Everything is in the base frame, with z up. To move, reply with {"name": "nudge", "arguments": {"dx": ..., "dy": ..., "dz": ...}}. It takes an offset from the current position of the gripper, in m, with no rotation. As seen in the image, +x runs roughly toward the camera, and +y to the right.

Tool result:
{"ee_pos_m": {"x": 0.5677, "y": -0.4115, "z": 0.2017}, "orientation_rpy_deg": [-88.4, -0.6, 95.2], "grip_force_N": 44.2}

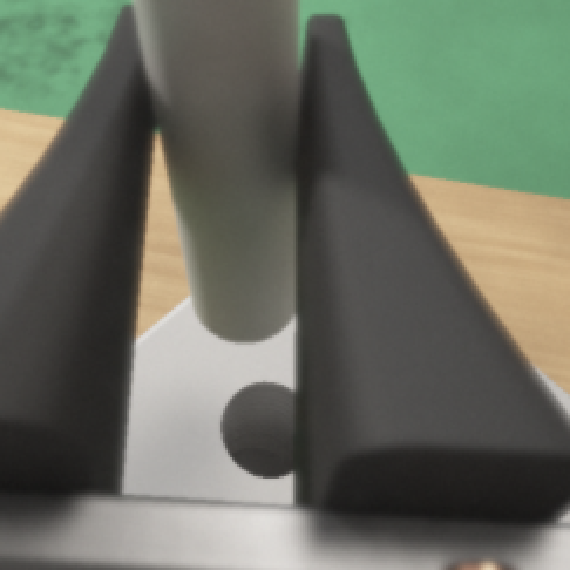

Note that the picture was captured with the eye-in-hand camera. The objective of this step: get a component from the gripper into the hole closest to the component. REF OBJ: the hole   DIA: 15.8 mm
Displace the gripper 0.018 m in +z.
{"name": "nudge", "arguments": {"dx": 0.0000, "dy": 0.0000, "dz": 0.0180}}
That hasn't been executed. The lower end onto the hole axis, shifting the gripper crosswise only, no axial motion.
{"name": "nudge", "arguments": {"dx": 0.0046, "dy": 0.0064, "dz": 0.0000}}
